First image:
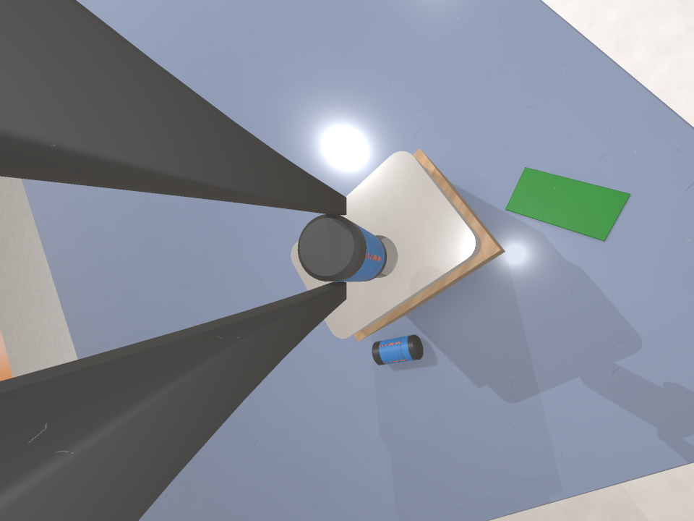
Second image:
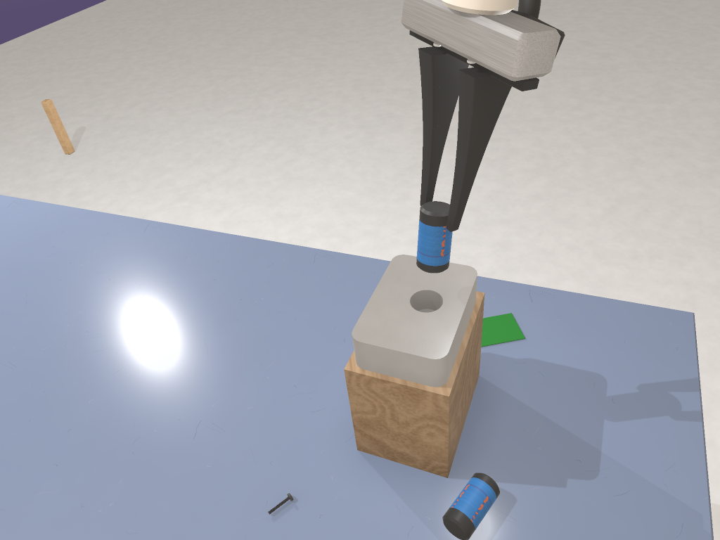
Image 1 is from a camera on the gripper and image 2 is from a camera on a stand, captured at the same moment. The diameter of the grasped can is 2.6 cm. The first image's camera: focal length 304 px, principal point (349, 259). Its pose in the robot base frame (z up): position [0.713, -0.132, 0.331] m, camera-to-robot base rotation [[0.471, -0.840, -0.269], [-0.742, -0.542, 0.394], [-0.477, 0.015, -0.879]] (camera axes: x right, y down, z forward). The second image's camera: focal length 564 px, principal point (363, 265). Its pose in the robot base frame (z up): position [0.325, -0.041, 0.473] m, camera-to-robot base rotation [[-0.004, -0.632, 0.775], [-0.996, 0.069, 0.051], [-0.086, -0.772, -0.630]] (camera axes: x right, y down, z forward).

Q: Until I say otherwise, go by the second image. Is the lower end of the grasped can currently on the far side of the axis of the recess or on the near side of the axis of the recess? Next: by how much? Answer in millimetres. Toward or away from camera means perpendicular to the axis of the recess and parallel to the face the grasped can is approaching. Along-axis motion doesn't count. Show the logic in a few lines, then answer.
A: The second image: leading end at (432, 266), recess at (426, 300)
The first image: leading end at (363, 257), recess at (377, 256)
Let g be the gap along the axis, d the offset away from the second image's camera, and s the offset to the right in the second image
s ≈ 5.4 mm
In the second image it looks 27.6 mm out along the axis: 0.73 g + 0.68 d - 0.01 s = 27.6
In the first image it looks 7.3 mm out along the axis: 0.39 g - 0.57 d - 0.72 s = 7.3
Solving: g = 34.3 mm, d = 3.8 mm
=> 3.8 mm to the far side

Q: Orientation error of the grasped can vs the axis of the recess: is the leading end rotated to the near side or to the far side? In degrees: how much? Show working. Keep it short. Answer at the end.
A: If it were straight, the grasped can would be seen about 50° from end-on
It's seen about 60° from end-on
Its rear end leans 60 - 50 = 10° to the far side, so its leading end points to the near side
=> 10° to the near side

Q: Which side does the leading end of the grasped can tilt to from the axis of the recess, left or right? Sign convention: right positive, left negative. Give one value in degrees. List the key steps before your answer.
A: Leading end at (432, 266)
50 mm back along its center line: (437, 208)
If it were straight, that would be at (431, 214)
The difference has a component of 5.6 px right
At about 1.35 px/mm, that's 5.6 / 1.35 = 4.1 mm
Its rear end leans asin(4.1 / 50) = 5° that way, so its leading end points left
=> -5
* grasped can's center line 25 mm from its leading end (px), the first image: (348, 253)
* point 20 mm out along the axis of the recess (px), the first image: (363, 256)
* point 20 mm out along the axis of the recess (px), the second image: (426, 282)
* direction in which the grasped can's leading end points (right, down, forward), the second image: [-0.01, 0.87, 0.50]
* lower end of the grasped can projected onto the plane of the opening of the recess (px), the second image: (432, 297)
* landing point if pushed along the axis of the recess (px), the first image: (387, 256)
